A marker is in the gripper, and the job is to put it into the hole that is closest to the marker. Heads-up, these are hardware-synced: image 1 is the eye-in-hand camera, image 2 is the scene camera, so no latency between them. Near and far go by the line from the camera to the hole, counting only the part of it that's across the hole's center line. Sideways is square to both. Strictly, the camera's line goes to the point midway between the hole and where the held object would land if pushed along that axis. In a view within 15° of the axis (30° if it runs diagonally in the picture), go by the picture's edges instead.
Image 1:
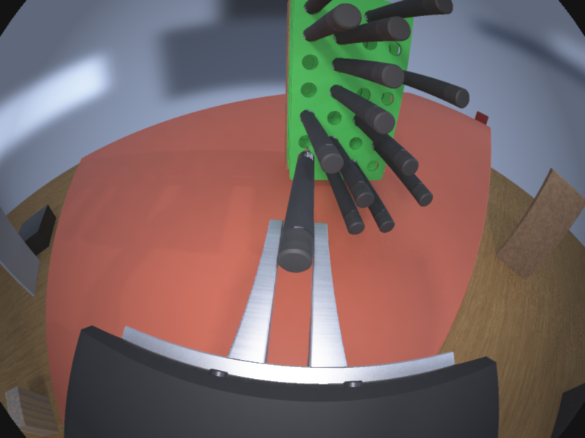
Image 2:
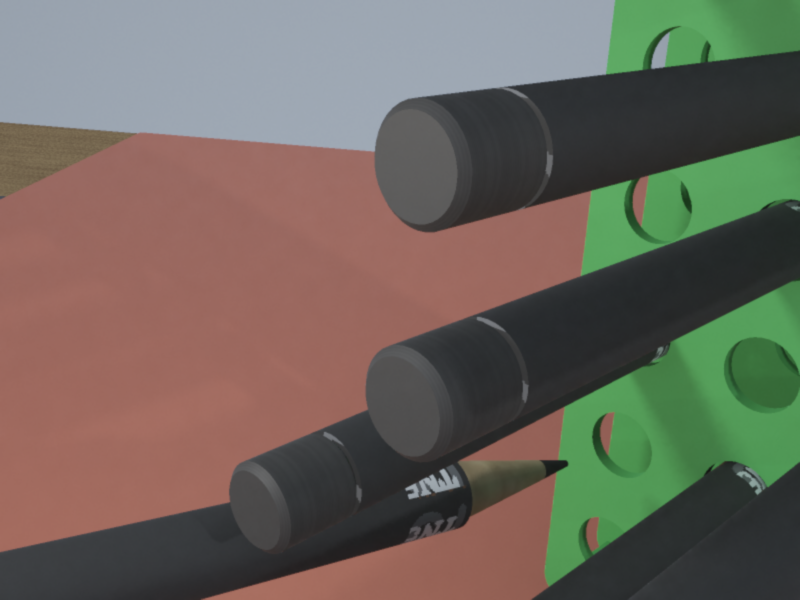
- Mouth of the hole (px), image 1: (305, 141)
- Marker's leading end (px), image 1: (307, 147)
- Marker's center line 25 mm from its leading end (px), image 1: (306, 156)
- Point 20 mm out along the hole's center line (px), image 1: (308, 150)
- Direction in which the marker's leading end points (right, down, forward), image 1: [0.09, -0.60, 0.80]
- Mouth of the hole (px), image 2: (621, 445)
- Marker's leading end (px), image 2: (566, 463)
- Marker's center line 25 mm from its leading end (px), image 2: (470, 487)
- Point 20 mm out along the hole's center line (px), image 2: (566, 478)
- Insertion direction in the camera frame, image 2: [0.70, -0.23, 0.68]
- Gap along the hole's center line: 18.5 mm
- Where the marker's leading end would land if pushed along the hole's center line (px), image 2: (617, 433)
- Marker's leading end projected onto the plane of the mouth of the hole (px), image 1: (304, 139)
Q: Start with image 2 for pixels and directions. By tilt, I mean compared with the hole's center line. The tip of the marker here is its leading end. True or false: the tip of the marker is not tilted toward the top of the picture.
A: True
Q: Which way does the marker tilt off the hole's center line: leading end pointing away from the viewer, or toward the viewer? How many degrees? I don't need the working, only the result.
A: 3 degrees toward
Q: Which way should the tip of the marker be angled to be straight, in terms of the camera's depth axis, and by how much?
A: Away from the camera, 3°
